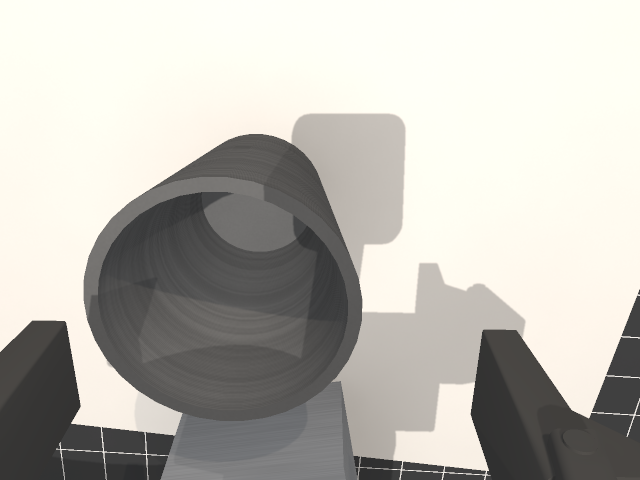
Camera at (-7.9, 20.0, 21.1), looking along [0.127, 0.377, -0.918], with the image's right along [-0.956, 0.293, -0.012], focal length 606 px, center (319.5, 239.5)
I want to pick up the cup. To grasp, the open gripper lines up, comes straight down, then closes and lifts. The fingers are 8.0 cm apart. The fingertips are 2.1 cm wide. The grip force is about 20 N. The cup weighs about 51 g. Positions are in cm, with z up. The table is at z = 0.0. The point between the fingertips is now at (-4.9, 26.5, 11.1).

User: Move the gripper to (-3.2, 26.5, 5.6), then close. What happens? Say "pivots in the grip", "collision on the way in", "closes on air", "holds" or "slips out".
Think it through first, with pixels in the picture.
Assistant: Open fingertips: (93, 266) and (373, 271)
Their height above the table: 5.6 cm
Way in: clear.
The fingers overlap it by 2.7 cm from their tips.
Width at the pads: 6.6 cm
Once gripped, the pads press on it head-on.
Weight: about 51 g
Center of mass: (245, 239), 0.2 cm horizontally from the middle of where it's gripped
The pads can hold that.
Answer: holds
